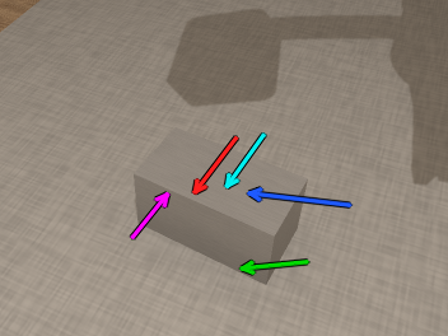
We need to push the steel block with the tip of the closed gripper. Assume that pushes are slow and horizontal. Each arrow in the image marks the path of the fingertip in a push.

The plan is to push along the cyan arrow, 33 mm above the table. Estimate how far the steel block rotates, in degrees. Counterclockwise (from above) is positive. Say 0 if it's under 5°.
0
